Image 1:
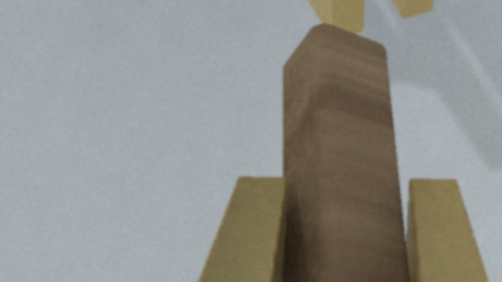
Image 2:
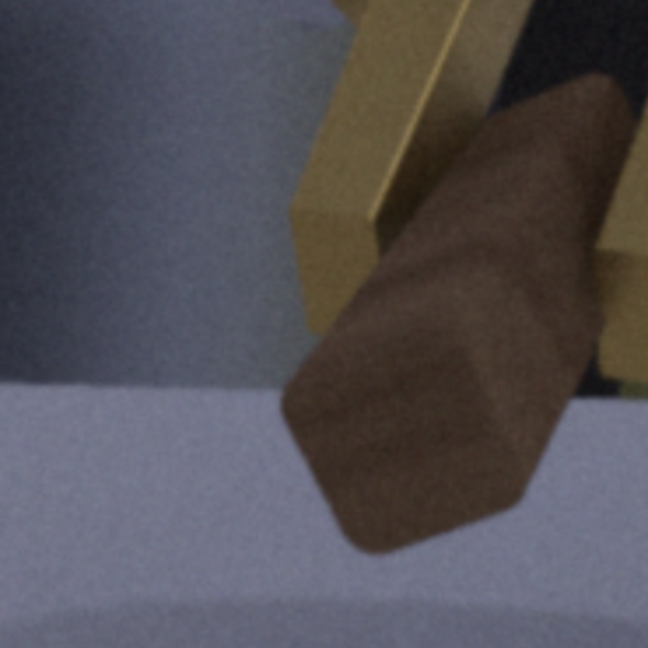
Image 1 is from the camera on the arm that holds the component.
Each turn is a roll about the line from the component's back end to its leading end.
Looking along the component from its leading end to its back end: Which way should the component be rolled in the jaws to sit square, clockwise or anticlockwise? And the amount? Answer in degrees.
Clockwise, 28.7°
